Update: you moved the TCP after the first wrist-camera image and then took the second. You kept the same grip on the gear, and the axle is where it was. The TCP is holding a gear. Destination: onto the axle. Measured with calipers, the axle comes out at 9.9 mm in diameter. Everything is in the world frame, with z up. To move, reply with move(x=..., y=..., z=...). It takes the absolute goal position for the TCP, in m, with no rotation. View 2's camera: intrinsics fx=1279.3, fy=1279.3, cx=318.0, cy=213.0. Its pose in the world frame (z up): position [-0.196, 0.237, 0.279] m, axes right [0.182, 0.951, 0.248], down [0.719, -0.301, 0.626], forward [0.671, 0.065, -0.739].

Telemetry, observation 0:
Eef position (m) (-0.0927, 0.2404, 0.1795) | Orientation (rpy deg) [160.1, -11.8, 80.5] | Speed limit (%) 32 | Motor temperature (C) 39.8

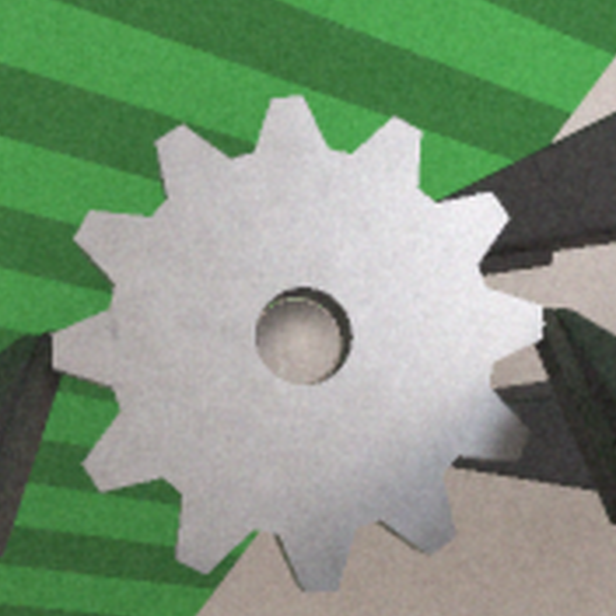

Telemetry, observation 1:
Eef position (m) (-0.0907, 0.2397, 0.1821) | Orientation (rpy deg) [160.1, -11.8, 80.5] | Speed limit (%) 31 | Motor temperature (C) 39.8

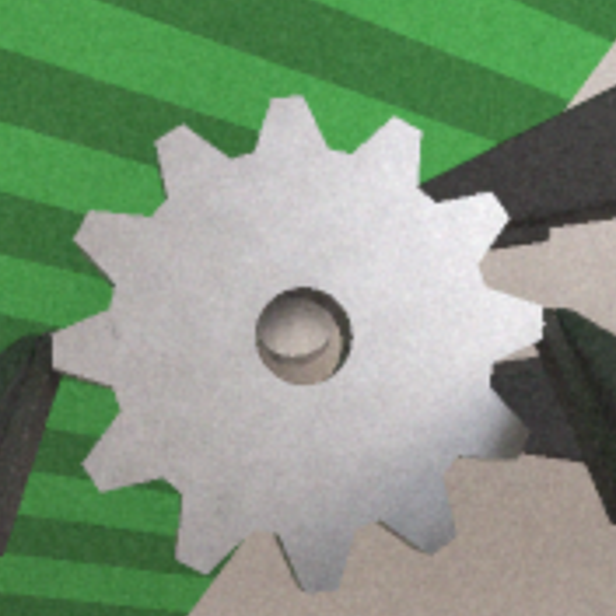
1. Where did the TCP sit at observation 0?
(-0.0927, 0.2404, 0.1795)
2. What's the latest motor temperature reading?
39.8 C
